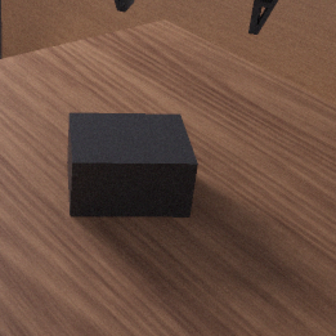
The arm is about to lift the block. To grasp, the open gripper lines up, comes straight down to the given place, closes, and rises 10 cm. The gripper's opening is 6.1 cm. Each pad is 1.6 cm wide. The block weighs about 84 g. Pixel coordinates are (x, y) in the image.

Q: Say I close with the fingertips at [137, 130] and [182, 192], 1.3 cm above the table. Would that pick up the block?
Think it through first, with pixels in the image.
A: Way in: a finger hits the block at [173, 164].
Answer: No
